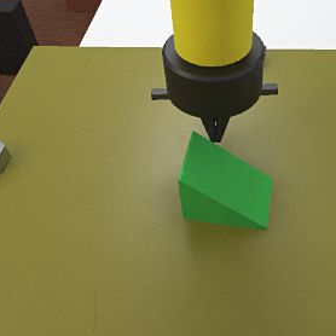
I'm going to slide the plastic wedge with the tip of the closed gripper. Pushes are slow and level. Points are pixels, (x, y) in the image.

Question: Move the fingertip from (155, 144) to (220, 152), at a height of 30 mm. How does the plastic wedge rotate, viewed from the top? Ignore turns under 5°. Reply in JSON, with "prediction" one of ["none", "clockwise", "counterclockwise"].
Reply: {"prediction": "clockwise"}

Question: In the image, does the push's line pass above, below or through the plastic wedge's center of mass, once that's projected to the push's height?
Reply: Above it

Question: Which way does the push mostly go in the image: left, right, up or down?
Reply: right
